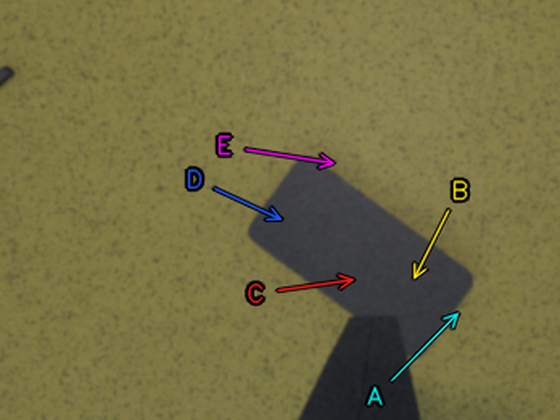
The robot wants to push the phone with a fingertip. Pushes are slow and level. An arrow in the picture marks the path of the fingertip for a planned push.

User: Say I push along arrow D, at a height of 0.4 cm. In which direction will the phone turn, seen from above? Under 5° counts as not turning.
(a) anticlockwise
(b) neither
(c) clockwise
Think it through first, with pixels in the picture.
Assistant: The push goes from [214, 188] to [280, 219].
In the picture, it goes mostly right.
The center of mass is at [360, 255].
The push's line passes through the center of mass.
Pushing right, through the center of mass, slides it with almost no turn.
Answer: b
